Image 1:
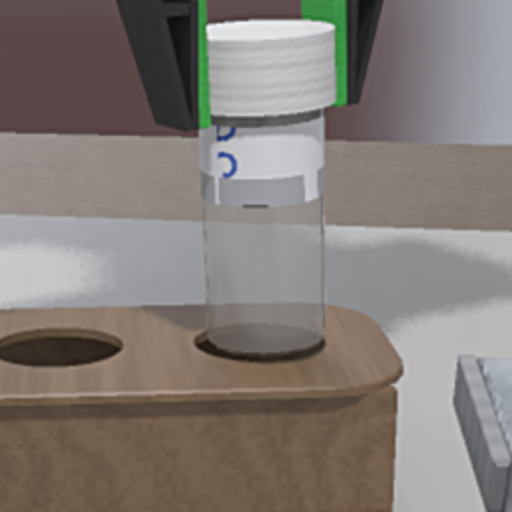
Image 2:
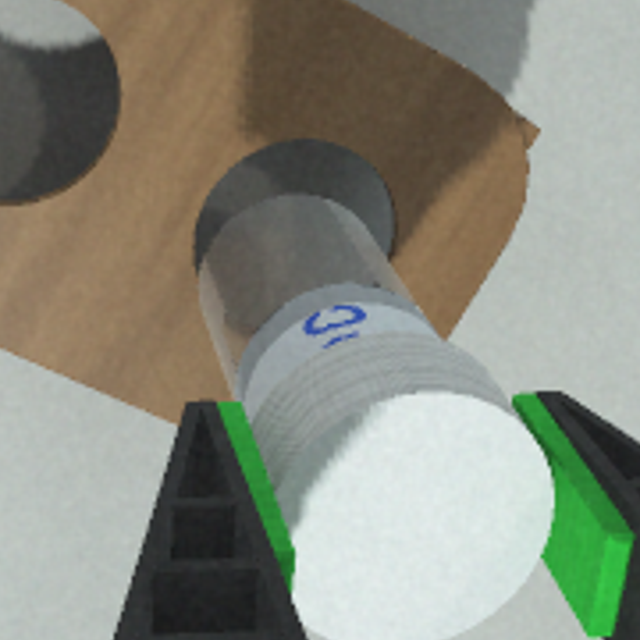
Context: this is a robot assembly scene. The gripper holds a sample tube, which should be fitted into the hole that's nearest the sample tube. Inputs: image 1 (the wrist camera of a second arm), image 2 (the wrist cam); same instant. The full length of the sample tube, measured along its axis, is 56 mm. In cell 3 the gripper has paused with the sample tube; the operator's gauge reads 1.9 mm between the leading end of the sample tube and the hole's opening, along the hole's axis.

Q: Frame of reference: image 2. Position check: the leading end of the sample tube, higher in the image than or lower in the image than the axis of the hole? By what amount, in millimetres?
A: 4.1 mm lower

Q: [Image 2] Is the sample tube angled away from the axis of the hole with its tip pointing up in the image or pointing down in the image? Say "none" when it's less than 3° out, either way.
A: none

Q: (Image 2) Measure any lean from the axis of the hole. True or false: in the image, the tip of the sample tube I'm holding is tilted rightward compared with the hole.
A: True

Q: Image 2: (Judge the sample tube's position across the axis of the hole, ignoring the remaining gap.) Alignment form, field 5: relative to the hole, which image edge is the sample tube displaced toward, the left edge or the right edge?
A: Left edge

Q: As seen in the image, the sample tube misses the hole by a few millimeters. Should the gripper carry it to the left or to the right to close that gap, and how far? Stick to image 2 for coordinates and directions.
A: To the right, 1.2 mm
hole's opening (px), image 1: [259, 341]
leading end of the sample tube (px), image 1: [266, 338]
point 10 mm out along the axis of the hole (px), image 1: [260, 290]
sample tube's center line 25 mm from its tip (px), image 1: [263, 206]
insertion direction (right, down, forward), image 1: [0.01, 0.95, 0.32]
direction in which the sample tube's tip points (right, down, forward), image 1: [0.05, 0.94, 0.35]
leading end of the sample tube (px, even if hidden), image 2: [288, 278]
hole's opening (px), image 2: [296, 240]
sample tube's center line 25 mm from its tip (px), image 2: [335, 371]
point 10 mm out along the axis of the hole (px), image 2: [319, 272]
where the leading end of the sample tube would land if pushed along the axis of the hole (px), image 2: [284, 272]
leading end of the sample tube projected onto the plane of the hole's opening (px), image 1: [266, 348]

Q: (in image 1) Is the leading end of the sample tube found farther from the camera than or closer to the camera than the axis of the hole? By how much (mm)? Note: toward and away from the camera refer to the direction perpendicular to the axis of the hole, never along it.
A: 4.0 mm closer

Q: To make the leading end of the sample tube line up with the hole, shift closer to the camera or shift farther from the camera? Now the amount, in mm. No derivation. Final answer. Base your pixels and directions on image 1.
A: 4.0 mm farther
